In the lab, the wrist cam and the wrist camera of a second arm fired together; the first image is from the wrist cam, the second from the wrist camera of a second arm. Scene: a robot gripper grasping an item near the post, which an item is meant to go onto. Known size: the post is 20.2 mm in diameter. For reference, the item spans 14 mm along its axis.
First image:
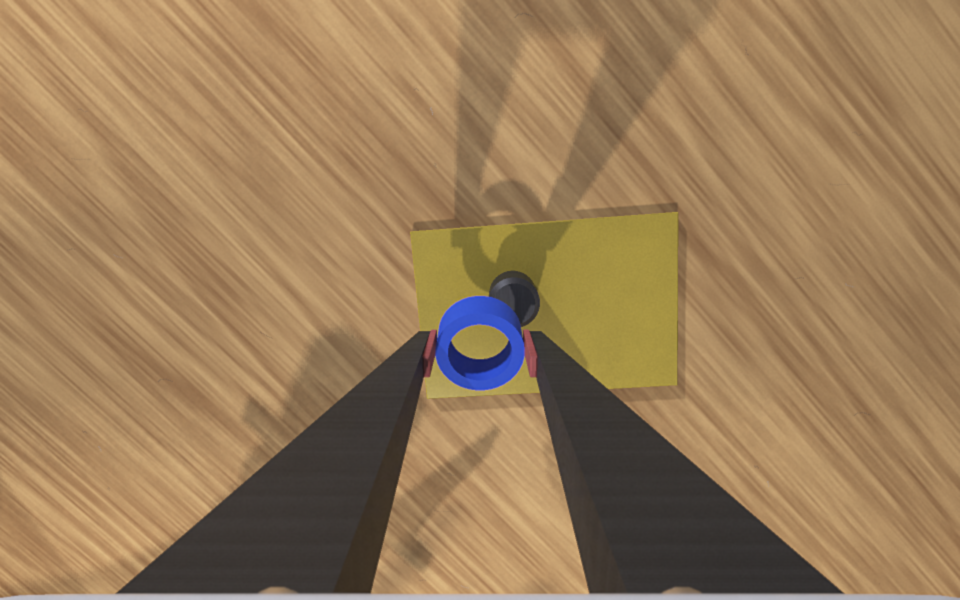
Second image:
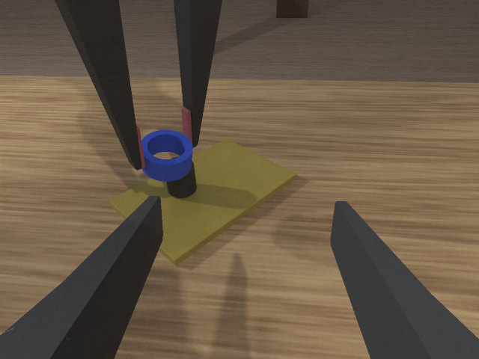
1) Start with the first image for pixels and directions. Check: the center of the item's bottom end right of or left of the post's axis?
Left

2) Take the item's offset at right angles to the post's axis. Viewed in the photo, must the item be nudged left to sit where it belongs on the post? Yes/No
No

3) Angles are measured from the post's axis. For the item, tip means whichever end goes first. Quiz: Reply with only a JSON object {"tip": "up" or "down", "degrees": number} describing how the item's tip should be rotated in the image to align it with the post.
{"tip": "down", "degrees": 13}

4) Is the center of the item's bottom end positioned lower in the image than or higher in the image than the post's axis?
Lower

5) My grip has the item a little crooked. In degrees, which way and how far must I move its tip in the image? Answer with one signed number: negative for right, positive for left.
-2°
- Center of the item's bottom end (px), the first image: (479, 333)
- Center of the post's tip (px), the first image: (514, 304)
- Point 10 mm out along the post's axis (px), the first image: (514, 309)
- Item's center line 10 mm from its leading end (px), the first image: (480, 347)
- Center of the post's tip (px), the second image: (178, 163)
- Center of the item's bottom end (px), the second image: (166, 163)
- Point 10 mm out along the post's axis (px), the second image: (176, 150)
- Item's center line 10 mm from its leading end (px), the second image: (166, 151)
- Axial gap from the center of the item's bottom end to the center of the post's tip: 10 mm
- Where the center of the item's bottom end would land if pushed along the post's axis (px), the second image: (169, 177)
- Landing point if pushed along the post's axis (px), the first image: (480, 326)
